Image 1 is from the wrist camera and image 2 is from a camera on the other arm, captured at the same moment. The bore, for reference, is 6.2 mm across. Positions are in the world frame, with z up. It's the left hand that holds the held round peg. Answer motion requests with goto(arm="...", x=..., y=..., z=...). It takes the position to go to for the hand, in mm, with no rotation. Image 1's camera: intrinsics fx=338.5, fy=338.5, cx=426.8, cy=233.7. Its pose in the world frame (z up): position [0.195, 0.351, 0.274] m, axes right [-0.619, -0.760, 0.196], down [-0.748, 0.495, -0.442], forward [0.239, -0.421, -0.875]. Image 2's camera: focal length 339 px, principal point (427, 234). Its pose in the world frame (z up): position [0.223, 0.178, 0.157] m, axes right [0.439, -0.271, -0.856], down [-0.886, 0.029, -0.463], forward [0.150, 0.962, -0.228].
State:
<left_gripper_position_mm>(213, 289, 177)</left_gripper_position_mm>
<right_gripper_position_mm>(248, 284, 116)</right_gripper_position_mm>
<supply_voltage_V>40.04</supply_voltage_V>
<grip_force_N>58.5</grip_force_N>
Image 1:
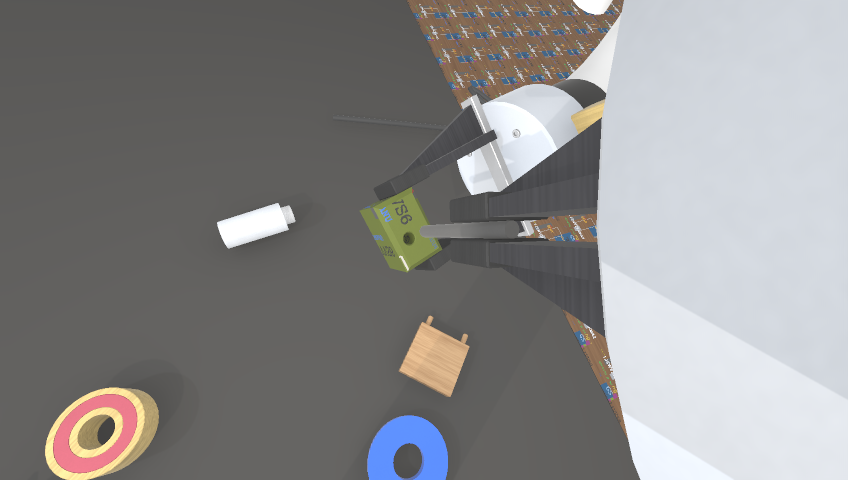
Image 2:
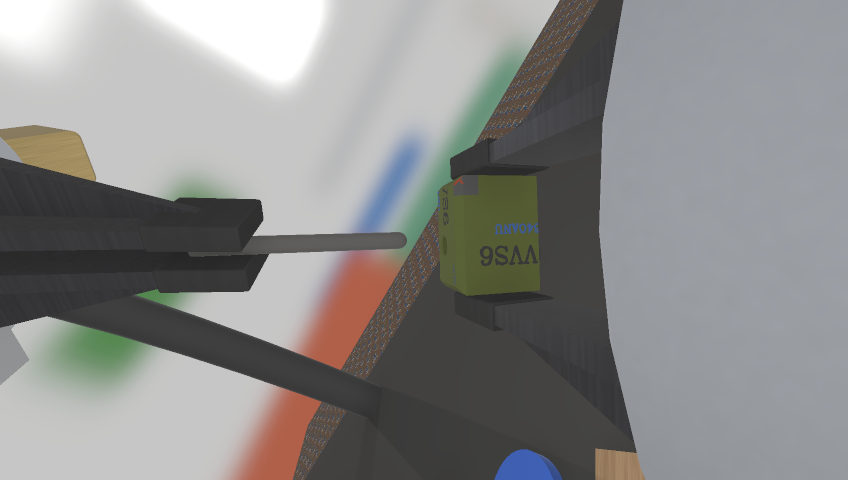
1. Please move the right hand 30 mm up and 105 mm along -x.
goto(arm="right", x=143, y=284, z=146)
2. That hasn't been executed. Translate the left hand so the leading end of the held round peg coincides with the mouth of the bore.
goto(arm="left", x=217, y=291, z=164)
